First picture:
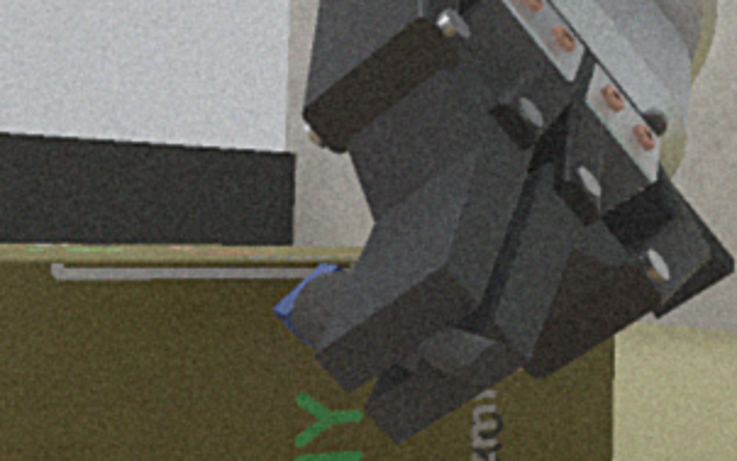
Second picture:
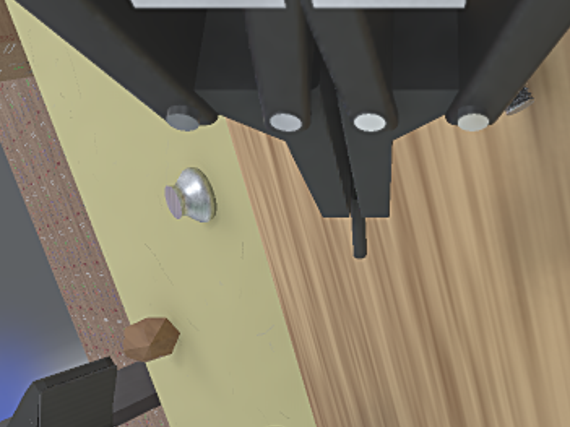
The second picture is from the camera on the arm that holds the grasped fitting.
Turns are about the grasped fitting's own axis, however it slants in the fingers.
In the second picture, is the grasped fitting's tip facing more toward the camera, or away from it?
Away
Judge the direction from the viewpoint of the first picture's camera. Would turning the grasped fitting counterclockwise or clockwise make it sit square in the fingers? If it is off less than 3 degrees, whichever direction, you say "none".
none
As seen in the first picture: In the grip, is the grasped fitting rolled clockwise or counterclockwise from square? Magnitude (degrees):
0 degrees
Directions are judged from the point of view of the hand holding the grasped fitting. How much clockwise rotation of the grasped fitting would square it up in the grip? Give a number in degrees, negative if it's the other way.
0
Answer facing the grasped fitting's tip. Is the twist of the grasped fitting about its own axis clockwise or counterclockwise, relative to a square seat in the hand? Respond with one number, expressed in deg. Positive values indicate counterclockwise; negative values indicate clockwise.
0
